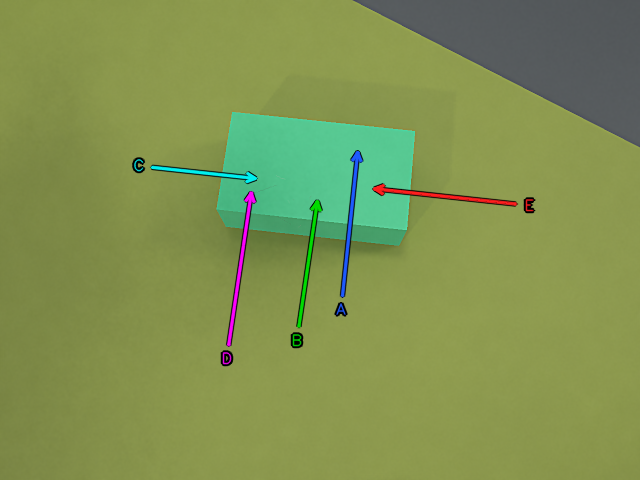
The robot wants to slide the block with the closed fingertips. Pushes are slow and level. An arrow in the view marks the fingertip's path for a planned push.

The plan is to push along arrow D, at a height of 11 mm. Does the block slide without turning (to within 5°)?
No.
